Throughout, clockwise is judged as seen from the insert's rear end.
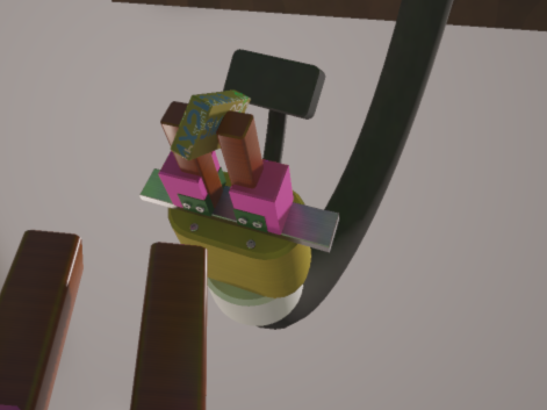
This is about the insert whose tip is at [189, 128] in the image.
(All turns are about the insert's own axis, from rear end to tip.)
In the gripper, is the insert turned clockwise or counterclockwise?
Counterclockwise
